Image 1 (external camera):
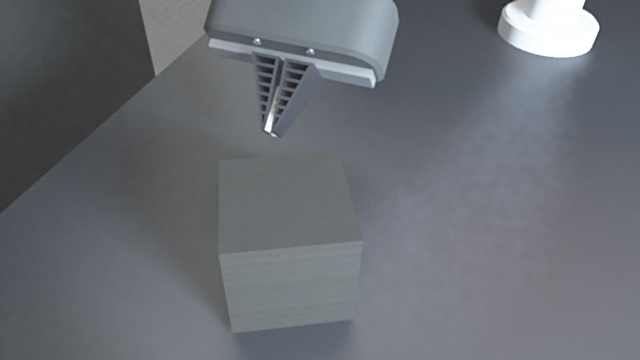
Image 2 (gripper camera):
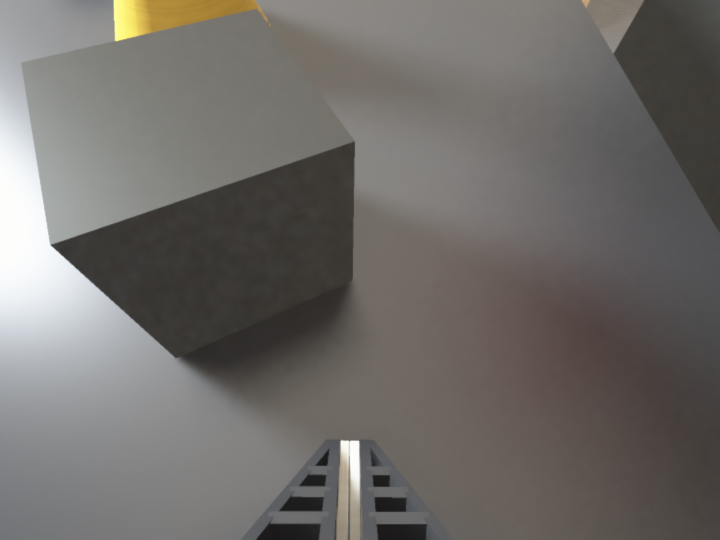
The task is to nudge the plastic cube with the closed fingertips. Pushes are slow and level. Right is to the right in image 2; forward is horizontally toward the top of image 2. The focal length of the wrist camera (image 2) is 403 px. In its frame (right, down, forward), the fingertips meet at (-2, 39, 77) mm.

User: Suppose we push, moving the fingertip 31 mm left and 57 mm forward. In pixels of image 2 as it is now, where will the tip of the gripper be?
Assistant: (234, 232)

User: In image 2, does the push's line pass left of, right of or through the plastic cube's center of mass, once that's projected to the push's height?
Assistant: Through it

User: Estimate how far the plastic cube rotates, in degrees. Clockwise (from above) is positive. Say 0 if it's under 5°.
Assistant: 0
